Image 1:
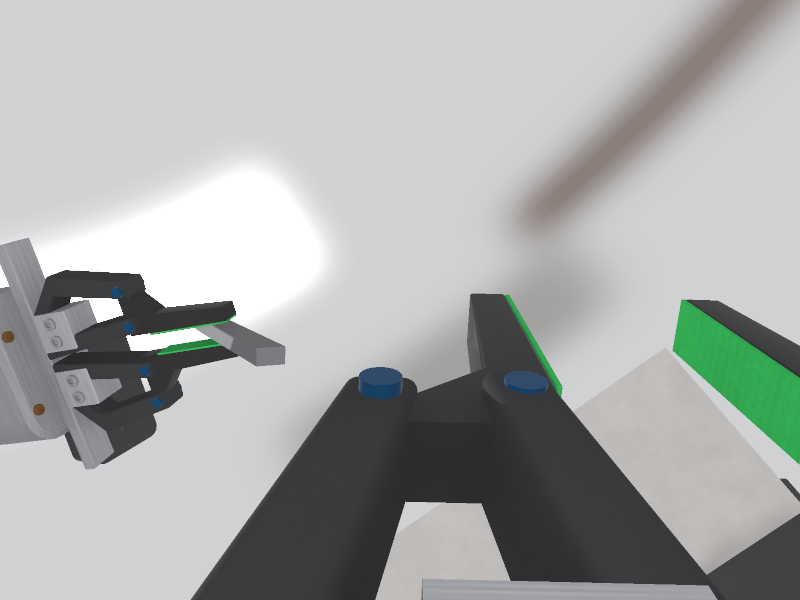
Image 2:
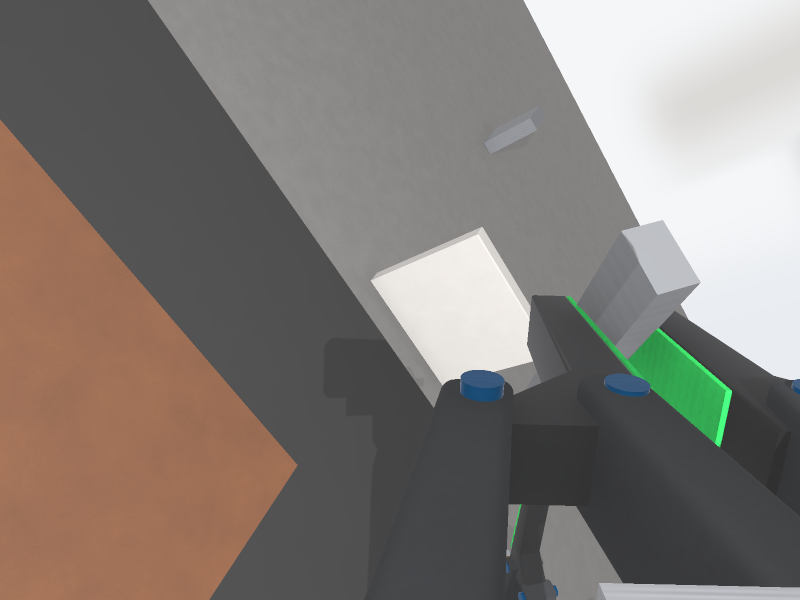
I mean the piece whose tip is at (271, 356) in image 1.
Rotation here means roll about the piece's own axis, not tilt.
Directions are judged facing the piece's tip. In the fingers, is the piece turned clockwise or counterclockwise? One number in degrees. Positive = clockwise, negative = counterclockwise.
19

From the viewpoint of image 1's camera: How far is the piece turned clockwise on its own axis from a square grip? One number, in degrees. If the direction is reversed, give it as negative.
19

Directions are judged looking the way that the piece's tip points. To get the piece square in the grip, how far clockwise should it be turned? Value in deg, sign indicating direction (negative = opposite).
19

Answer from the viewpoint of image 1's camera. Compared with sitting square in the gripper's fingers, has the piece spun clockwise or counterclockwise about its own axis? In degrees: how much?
19° clockwise
